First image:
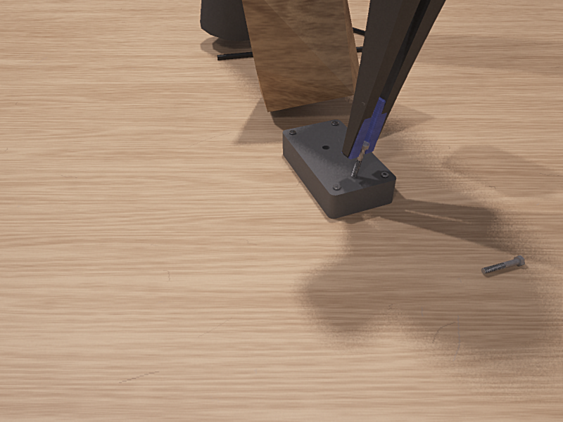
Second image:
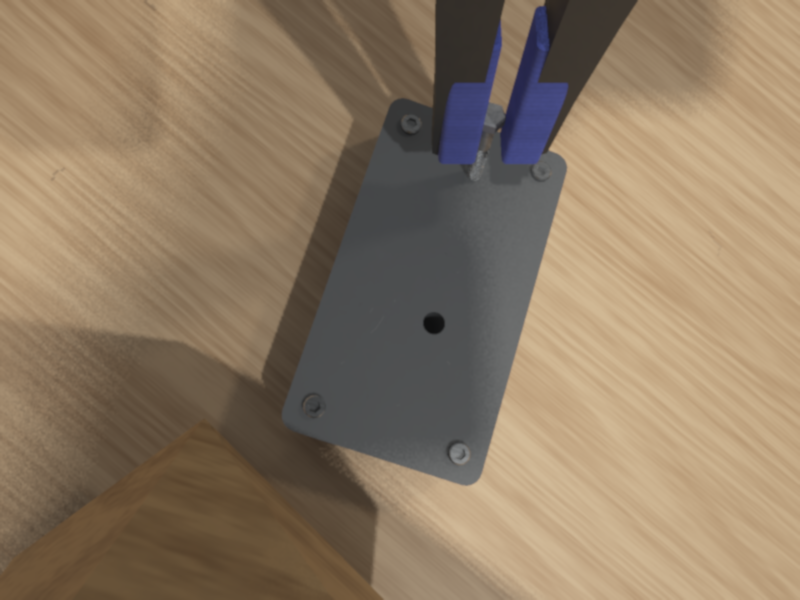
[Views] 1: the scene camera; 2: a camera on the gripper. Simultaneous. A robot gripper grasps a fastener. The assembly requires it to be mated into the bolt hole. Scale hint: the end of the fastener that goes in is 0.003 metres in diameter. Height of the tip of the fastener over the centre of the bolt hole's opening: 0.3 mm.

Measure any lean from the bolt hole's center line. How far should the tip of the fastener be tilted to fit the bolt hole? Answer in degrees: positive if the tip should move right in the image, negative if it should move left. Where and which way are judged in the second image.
-6°
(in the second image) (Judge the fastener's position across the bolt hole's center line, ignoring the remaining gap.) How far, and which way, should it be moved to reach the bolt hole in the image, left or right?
8.7 mm left
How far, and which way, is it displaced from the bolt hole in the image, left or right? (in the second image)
8.7 mm right
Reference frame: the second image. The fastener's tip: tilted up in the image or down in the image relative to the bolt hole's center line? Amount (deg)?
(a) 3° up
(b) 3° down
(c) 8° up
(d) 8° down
d
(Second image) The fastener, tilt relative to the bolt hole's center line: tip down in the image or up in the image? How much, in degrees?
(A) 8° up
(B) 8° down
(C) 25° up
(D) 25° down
B
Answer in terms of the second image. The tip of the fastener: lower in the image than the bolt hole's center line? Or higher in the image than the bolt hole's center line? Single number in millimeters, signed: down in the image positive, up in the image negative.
-31.2
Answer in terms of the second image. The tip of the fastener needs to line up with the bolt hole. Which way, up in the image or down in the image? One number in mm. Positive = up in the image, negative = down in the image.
-31.2
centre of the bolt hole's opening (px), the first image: [326, 147]
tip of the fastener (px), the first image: [354, 176]
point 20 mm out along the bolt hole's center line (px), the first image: [327, 117]
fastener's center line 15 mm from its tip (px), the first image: [361, 153]
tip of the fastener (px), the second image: [474, 174]
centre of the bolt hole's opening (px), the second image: [434, 323]
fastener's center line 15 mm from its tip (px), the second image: [485, 134]
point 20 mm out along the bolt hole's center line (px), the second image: [455, 308]
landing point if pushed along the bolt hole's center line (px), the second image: [473, 175]
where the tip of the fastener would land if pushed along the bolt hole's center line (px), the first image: [354, 176]
